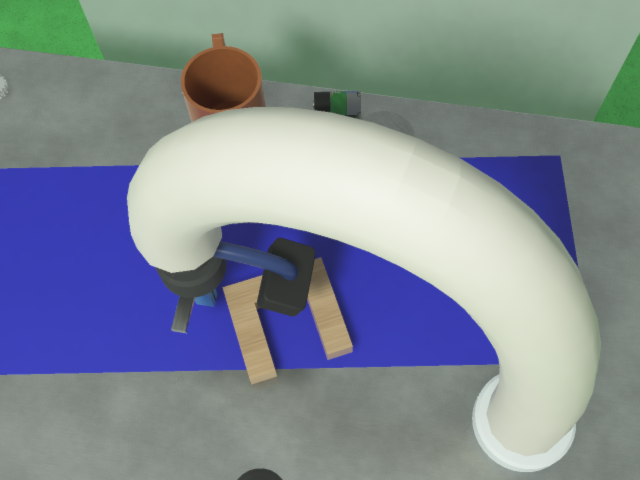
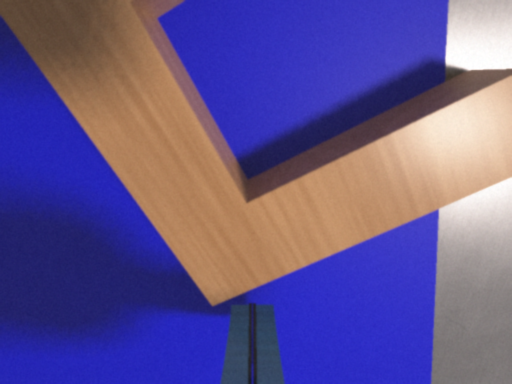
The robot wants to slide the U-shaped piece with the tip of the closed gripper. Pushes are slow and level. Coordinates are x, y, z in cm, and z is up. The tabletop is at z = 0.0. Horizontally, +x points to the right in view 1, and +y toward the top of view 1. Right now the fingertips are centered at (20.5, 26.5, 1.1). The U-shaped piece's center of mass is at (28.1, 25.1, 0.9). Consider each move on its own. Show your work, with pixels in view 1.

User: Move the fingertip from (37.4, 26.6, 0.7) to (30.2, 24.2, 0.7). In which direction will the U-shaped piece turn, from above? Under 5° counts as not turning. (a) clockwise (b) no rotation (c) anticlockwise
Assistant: Center of mass: (284, 312)
Path: (381, 298) to (307, 322)
Looking along the push, its line passes 1.5 cm left of the center of mass.
Pushing on the left turns it clockwise.
Answer: a

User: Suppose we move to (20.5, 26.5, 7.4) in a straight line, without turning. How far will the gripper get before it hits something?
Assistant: Path of the gripper's tip: (207, 299) to (197, 275)
Height above the table: 1.1 cm to 7.4 cm
Nothing is in the way.
Answer: All the way

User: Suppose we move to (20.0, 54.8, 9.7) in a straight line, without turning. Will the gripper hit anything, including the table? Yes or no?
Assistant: Path of the gripper's tip: (207, 299) to (206, 8)
Height above the table: 1.1 cm to 9.7 cm
After 16.0 cm, a finger hits the mug at (210, 111).
Answer: Yes

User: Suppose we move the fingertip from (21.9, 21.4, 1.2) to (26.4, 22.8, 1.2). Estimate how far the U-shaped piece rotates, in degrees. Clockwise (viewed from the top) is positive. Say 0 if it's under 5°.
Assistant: Center of mass: (284, 312)
Path: (219, 349) to (266, 334)
Looking along the push, its line passes 1.7 cm right of the center of mass.
Pushing on the right turns it counterclockwise.
Answer: -11

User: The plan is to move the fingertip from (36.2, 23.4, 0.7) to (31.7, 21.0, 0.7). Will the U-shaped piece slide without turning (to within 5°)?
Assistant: Center of mass: (284, 312)
Path: (369, 330) to (322, 354)
Looking along the push, its line passes 5.4 cm left of the center of mass.
Pushing on the left turns it clockwise.
Answer: No

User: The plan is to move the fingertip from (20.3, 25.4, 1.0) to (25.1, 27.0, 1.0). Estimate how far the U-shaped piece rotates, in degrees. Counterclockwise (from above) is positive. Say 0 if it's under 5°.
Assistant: Center of mass: (284, 312)
Path: (204, 309) to (254, 294)
Looking along the push, its line passes 2.7 cm left of the center of mass.
Pushing on the left turns it clockwise.
Answer: -17
